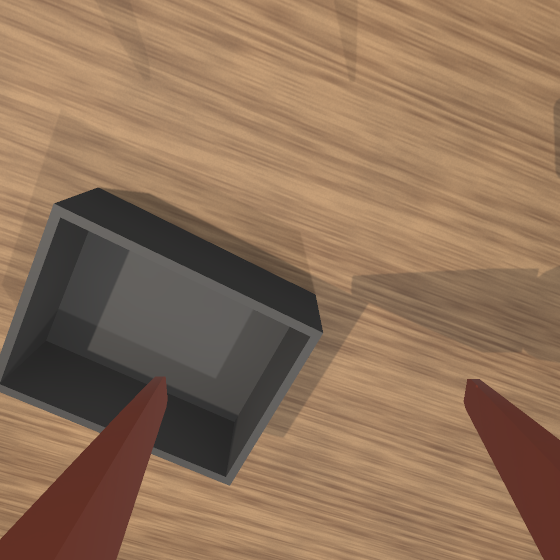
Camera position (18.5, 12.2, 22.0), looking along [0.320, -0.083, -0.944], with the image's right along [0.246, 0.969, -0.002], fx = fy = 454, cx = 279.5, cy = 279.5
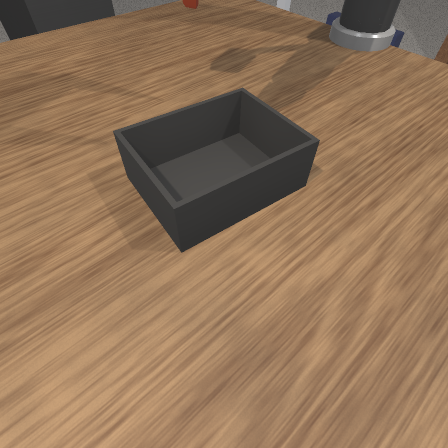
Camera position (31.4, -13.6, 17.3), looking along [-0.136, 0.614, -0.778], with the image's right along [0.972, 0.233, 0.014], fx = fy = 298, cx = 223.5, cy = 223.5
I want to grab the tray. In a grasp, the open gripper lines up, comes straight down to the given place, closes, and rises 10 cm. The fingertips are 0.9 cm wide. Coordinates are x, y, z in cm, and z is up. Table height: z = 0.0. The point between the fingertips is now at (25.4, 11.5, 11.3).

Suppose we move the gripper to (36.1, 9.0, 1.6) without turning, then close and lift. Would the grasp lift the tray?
No

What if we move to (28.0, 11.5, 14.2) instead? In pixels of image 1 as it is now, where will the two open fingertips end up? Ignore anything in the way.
(173, 554) and (527, 556)

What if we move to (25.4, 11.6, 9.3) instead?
(187, 350) and (445, 352)

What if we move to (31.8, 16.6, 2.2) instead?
(350, 372) and (513, 373)

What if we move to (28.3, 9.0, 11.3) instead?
(119, 488) and (392, 490)

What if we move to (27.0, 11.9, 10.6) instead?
(204, 417) and (477, 419)

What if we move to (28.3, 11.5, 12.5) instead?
(192, 503) and (494, 505)

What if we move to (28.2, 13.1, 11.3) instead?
(253, 456) and (534, 458)
